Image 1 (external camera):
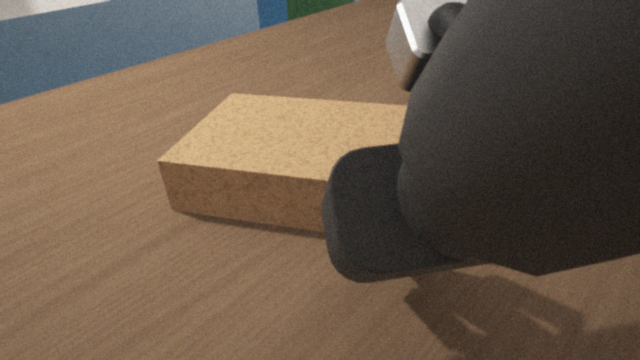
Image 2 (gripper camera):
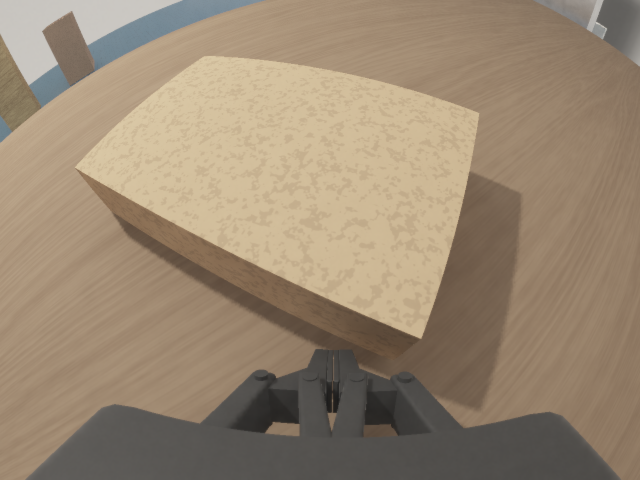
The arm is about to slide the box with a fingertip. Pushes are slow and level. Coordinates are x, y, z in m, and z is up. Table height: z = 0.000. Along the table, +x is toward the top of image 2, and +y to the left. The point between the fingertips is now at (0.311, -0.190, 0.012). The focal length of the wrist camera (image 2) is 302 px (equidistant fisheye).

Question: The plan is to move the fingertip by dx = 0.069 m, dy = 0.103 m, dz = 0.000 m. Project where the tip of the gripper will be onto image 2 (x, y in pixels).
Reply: (143, 224)

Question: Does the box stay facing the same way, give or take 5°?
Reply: Yes
